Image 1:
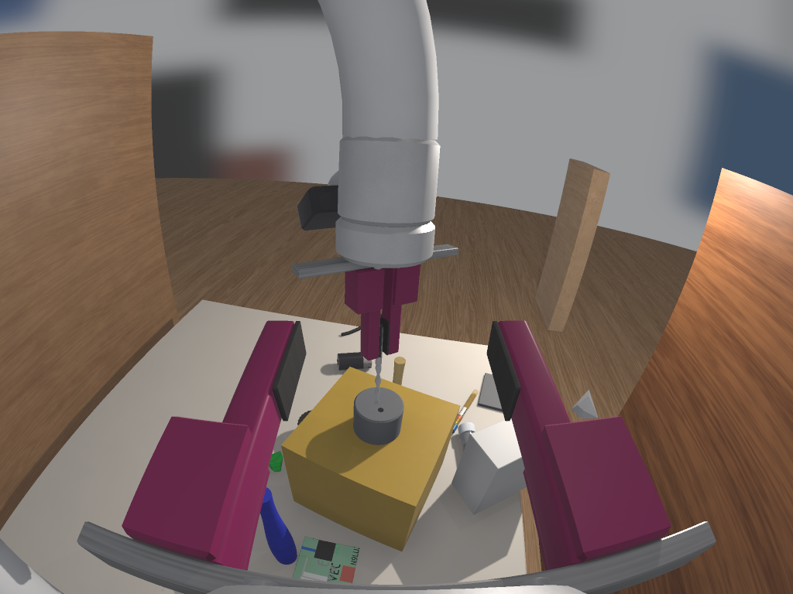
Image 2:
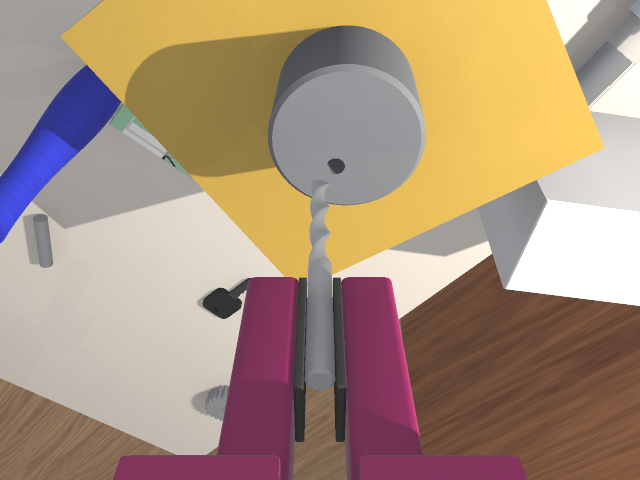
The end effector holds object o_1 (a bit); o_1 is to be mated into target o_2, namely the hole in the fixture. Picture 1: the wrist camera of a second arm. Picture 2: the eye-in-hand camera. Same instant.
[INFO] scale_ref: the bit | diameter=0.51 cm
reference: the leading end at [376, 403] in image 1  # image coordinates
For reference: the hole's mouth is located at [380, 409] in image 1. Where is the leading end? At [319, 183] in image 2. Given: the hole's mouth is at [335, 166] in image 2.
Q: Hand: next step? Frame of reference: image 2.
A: Swing the bit's tail end 7° farther from the camera, pivoting on its leading end. Move the bit 4.2 mm right. Then guide it straight in.
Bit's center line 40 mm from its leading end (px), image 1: [378, 363]
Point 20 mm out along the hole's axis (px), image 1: [382, 393]
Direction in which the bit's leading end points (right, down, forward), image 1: [-0.06, 0.92, 0.39]
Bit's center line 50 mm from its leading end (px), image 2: [319, 296]
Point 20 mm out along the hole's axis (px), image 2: [334, 206]
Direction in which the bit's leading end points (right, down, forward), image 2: [0.00, -0.53, 0.85]
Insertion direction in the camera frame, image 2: [0.03, -0.63, 0.78]
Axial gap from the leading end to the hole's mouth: 10.2 mm
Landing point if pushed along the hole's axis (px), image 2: [321, 164]
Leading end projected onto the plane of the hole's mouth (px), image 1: [376, 411]

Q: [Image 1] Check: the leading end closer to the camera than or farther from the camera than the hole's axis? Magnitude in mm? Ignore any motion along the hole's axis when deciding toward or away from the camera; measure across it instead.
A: Closer, 1.9 mm

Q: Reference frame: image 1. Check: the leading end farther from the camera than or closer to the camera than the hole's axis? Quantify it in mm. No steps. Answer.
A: Closer, 1.9 mm

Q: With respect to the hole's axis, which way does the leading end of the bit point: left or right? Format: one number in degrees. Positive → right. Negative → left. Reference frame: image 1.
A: 2

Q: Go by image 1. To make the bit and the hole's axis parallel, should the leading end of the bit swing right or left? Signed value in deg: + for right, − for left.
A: -2
